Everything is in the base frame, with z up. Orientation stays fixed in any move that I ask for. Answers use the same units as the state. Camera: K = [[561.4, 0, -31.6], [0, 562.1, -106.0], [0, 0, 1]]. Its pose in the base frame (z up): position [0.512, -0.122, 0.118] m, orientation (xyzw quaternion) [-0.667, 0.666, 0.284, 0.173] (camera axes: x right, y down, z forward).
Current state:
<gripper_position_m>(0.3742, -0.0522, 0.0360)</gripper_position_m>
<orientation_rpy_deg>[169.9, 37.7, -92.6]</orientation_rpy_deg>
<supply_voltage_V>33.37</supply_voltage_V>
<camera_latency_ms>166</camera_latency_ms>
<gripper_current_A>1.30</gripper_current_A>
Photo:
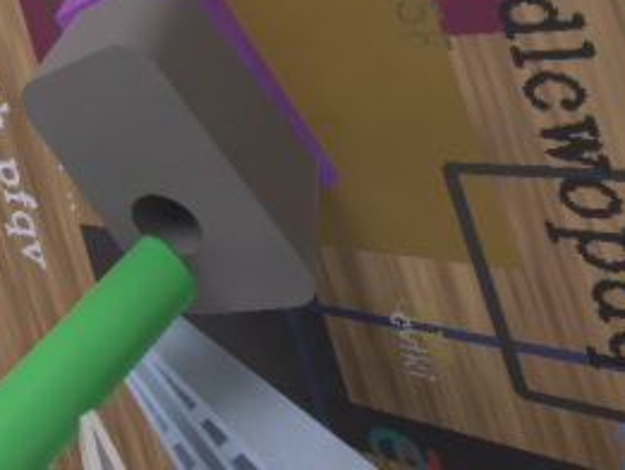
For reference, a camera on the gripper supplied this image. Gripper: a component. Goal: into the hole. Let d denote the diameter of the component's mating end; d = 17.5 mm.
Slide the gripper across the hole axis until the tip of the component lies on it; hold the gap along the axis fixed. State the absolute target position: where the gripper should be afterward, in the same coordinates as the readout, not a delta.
(0.3835, -0.0505, 0.0377)
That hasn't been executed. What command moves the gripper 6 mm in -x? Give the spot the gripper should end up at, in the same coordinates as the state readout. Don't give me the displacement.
(0.3682, -0.0522, 0.0360)
